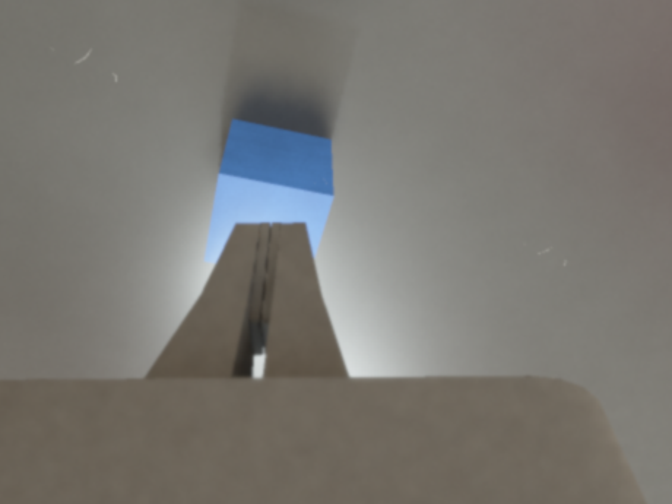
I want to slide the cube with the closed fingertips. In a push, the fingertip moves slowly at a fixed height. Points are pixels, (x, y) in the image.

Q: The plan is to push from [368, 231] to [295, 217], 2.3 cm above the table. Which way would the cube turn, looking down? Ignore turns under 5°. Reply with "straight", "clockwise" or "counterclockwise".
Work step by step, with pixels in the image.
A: In the image, it goes mostly left.
The center of mass is at [269, 198].
The push's line passes below the center of mass.
Pushing left, below the center of mass, turns it clockwise.
Answer: clockwise
